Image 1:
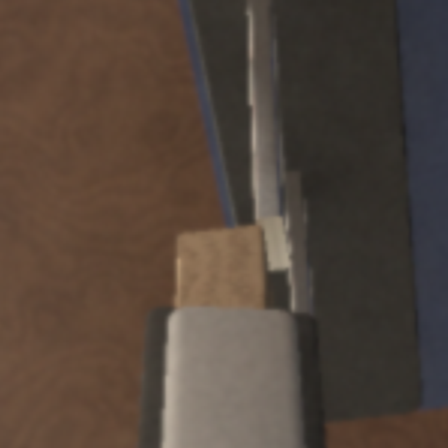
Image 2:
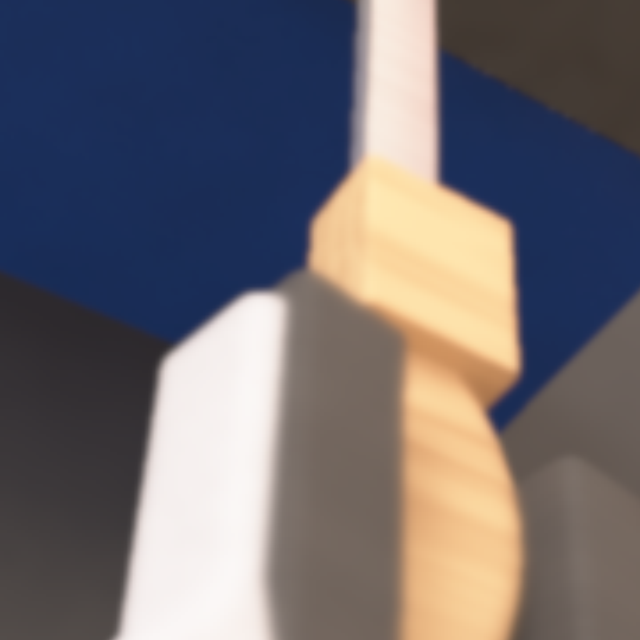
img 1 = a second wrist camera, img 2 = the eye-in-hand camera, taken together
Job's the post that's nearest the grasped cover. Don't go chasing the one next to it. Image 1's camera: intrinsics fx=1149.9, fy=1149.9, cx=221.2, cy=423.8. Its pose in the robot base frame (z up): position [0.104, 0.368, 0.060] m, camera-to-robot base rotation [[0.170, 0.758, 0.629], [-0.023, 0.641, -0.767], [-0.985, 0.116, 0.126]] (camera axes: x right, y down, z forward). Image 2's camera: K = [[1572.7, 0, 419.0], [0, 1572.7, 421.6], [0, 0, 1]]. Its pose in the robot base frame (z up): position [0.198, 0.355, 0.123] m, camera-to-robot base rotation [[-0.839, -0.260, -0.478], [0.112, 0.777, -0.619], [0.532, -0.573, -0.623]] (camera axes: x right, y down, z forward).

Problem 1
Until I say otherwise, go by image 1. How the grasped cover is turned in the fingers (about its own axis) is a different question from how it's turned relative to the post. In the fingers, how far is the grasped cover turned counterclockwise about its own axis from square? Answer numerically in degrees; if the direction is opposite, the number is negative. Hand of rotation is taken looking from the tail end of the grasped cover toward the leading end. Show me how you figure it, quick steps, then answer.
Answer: Across its leading end, its midline runs from [188, 280] to [270, 271]
Square in the fingers, that would run from [187, 274] to [270, 277]
So it's rolled about 11° counterclockwise
=> 11
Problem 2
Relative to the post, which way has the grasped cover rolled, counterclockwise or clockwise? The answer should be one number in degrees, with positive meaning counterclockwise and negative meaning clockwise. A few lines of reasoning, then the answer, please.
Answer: Across its leading end, its midline runs from [188, 280] to [270, 271]
Matched to the post, that would run from [188, 281] to [269, 270]
So it's rolled about 2° clockwise
=> -2
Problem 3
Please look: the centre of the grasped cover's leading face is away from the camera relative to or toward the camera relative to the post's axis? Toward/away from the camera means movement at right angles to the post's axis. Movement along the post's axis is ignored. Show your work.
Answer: Image 1: leading end at [229, 275], post at [273, 243]
Image 2: leading end at [411, 223], post at [393, 248]
Let g be the gap along the axis, d the offset away from image 1's camera, and s the offset to the right in image 1
s ≈ -3.8 mm
In image 1 it looks 2.4 mm out along the axis: 0.62 g + 0.78 d + 0.02 s = 2.4
In image 2 it looks -1.5 mm out along the axis: 0.66 g - 0.47 d + 0.59 s = -1.5
Solving: g = 2.2 mm, d = 1.5 mm
=> Away
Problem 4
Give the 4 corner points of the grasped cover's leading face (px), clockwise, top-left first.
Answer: [178, 232], [262, 222], [276, 316], [197, 325]
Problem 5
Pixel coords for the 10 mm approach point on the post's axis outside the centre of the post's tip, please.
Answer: [276, 324]
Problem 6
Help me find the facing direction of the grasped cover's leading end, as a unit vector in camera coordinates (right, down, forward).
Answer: [0.00, -0.74, 0.68]
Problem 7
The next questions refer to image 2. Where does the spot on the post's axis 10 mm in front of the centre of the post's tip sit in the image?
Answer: [391, 358]
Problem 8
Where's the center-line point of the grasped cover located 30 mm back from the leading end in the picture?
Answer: [409, 626]
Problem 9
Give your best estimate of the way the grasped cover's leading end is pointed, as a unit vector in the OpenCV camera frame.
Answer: [0.00, -0.74, 0.68]
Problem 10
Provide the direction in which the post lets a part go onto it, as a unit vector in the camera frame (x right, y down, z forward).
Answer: [0.00, -0.74, 0.68]
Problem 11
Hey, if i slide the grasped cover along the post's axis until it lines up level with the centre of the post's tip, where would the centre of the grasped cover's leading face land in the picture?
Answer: [411, 200]
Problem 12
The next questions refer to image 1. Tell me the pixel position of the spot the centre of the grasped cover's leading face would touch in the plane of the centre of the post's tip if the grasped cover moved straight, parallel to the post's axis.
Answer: [228, 259]
